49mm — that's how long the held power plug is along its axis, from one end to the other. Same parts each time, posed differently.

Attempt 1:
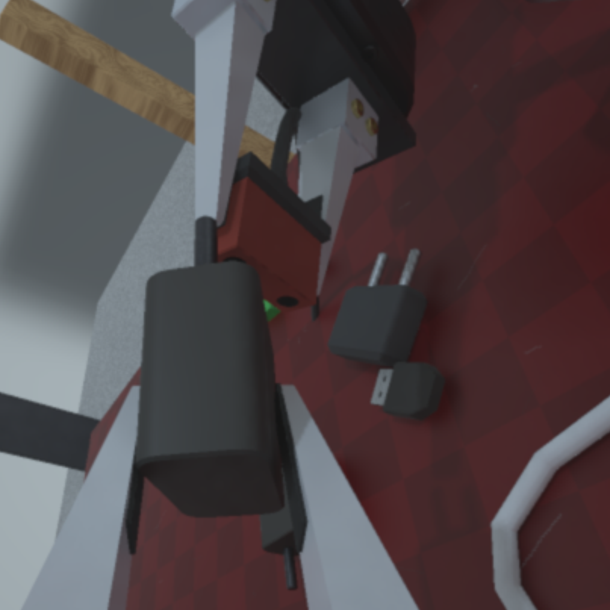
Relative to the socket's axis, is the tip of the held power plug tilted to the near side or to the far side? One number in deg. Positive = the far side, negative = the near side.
9
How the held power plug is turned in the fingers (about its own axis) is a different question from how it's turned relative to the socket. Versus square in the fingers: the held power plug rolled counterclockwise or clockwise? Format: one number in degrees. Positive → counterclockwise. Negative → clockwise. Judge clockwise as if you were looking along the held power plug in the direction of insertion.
12
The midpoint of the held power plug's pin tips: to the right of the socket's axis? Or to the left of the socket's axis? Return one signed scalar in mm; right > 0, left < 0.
-11.0
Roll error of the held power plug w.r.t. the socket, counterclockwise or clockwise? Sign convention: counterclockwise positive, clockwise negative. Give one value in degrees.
-33
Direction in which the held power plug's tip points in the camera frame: [-0.02, -0.89, 0.46]

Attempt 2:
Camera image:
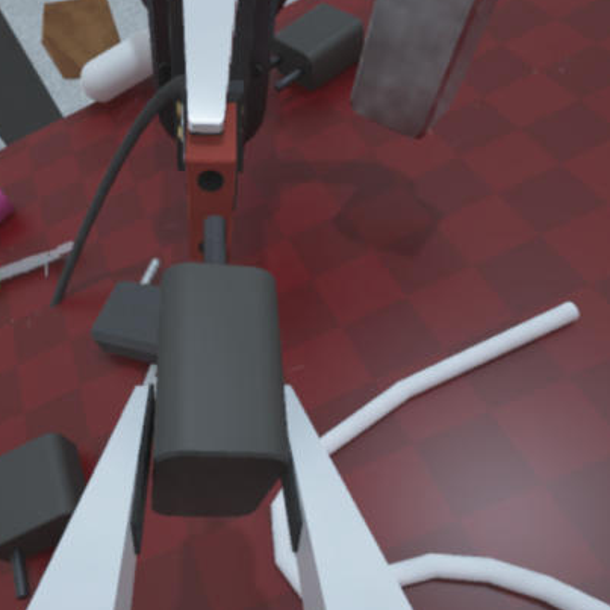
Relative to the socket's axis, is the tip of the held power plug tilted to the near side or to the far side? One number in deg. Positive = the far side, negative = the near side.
0
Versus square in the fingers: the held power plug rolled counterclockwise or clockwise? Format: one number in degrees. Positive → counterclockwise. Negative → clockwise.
-6
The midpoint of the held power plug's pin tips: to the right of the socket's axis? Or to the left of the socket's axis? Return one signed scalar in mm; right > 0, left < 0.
0.1
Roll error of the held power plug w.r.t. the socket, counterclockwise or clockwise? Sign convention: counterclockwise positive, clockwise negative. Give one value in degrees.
-6
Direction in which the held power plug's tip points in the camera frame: [-0.02, -0.89, 0.46]

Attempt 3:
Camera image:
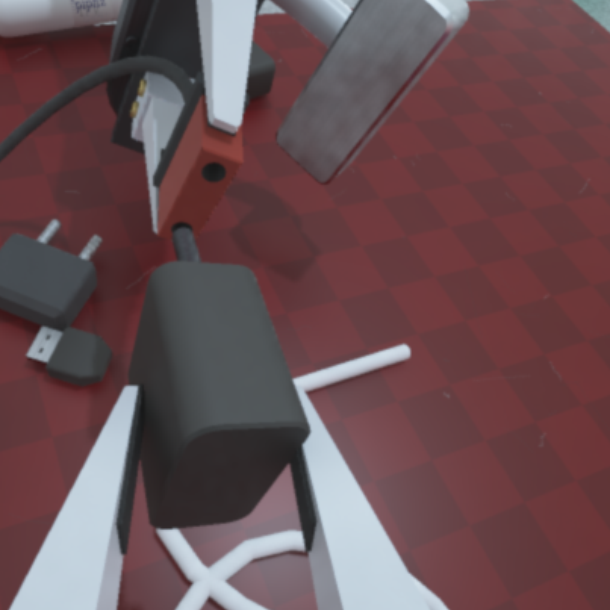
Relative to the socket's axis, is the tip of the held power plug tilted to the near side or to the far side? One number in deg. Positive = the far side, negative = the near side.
8
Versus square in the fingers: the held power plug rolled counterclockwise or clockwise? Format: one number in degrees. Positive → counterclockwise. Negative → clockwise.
-15
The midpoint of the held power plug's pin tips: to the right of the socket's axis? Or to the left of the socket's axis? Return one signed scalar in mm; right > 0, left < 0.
-5.1
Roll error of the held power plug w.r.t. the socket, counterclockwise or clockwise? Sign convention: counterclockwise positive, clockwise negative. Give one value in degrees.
8
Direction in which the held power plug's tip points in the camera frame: [-0.21, -0.80, 0.56]

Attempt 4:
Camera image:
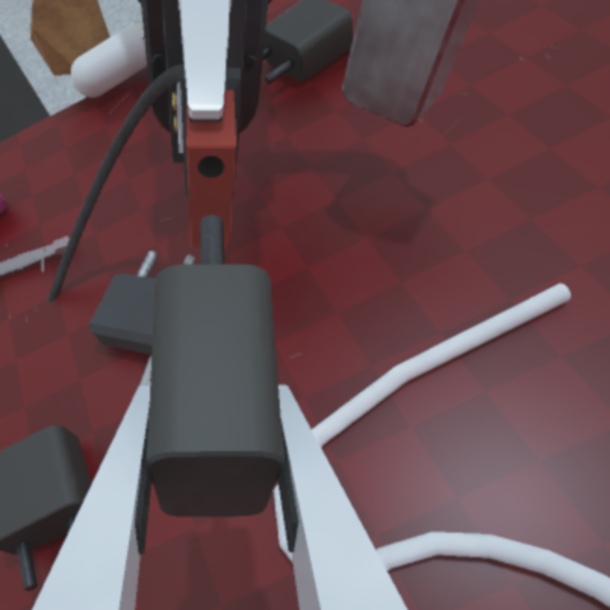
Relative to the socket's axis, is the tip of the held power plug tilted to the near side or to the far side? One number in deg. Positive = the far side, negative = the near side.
0
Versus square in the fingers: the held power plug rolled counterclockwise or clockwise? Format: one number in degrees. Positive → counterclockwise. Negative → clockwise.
0
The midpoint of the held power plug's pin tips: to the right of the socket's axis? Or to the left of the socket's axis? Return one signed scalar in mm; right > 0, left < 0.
0.0
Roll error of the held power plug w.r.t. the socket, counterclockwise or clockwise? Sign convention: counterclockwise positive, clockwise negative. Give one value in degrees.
0
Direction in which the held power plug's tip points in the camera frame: [-0.02, -0.89, 0.46]
